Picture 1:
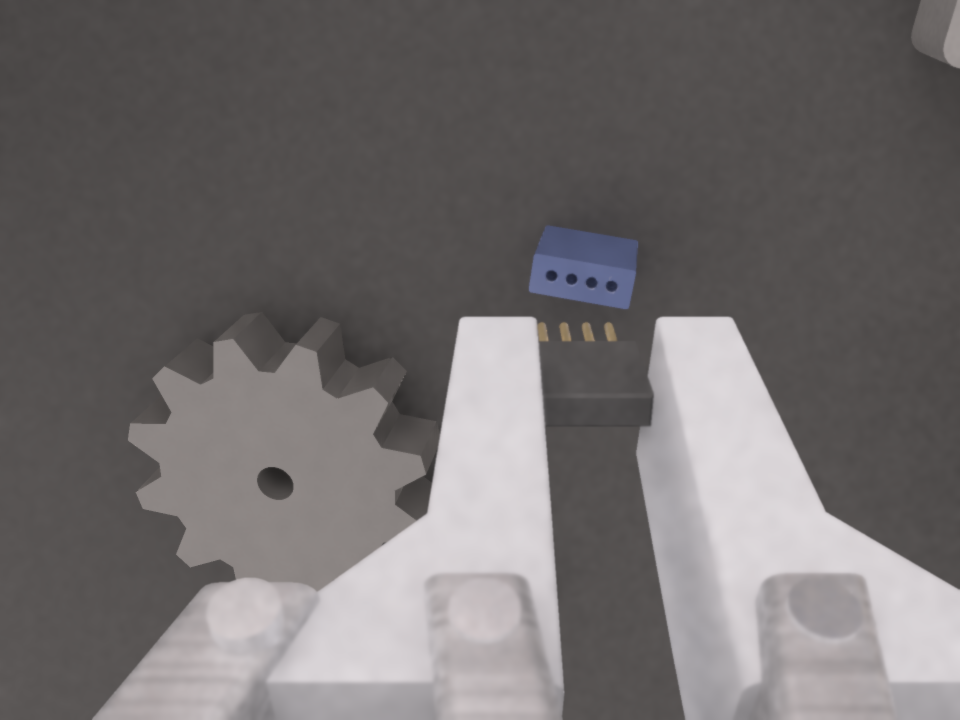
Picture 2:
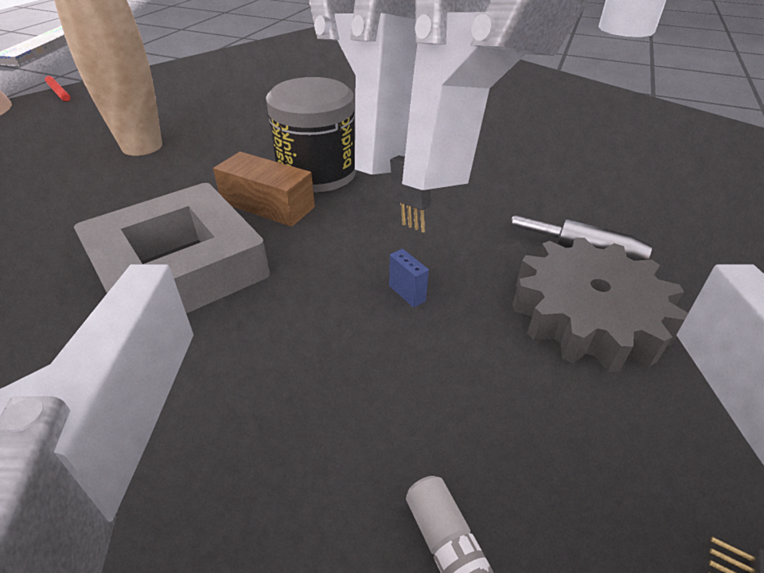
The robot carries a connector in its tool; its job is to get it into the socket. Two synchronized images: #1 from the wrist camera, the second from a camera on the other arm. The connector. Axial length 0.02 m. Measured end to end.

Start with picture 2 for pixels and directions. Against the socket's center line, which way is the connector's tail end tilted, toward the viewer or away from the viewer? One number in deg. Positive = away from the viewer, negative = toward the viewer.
+7.8
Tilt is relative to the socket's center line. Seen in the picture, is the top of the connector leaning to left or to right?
left
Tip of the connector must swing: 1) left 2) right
1
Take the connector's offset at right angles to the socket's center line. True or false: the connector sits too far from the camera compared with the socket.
True
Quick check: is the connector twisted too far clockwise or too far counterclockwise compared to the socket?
counterclockwise
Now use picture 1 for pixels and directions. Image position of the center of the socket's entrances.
(581, 281)
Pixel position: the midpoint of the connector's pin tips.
(575, 326)
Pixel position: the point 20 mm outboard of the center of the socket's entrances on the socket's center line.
(567, 343)
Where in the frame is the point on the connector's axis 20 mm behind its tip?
(594, 410)
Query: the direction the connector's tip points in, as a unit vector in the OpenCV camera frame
[0.00, -0.43, 0.90]
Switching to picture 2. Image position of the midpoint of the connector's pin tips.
(413, 227)
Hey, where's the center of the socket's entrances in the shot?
(409, 262)
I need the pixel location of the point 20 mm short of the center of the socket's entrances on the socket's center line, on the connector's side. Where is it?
(412, 206)
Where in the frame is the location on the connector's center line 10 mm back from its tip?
(411, 195)
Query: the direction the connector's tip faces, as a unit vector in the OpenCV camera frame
[0.09, 0.82, 0.56]
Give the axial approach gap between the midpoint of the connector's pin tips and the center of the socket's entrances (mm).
12 mm
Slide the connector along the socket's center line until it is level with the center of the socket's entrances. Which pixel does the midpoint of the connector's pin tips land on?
(411, 260)
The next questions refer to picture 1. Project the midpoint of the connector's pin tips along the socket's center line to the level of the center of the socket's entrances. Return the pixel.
(582, 291)
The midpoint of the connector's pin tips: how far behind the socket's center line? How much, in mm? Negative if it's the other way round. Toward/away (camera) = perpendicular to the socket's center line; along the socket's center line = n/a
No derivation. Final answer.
+1
